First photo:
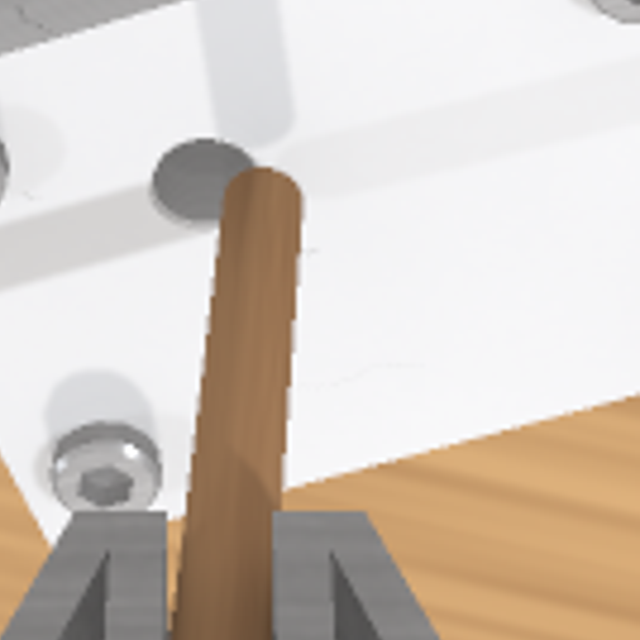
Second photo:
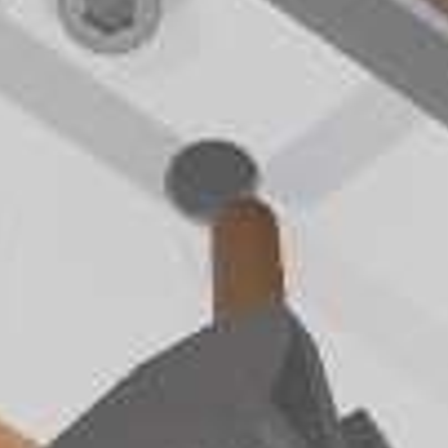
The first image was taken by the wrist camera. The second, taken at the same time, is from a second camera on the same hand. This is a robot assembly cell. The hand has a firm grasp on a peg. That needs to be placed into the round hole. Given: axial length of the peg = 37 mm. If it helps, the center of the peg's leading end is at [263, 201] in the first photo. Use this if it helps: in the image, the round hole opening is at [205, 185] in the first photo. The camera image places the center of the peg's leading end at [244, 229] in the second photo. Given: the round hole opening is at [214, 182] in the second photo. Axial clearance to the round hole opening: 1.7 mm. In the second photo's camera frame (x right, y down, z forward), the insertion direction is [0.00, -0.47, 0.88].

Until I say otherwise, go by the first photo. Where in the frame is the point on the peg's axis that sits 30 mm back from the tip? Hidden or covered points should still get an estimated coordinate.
[223, 610]

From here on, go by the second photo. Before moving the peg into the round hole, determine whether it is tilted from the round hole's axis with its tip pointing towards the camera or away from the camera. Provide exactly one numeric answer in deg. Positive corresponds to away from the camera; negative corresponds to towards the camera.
+6

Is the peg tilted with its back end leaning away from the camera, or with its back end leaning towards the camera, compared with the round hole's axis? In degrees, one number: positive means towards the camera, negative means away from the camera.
+6

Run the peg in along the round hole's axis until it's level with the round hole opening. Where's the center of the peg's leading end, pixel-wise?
[244, 217]

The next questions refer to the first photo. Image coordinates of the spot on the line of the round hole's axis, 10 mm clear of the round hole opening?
[204, 313]

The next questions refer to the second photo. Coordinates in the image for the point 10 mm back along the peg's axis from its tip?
[248, 288]

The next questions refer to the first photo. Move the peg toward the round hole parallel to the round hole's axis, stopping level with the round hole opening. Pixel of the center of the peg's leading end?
[262, 180]

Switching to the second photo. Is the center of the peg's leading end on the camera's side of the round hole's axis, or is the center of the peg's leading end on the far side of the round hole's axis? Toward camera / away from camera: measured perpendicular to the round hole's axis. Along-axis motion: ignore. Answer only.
Far side

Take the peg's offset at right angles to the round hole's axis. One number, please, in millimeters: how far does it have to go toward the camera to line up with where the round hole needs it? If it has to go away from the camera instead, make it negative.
+2 mm

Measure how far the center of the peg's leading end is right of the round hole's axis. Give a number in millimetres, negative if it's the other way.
+2

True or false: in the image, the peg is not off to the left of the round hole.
True

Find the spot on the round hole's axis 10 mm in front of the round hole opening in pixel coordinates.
[210, 255]
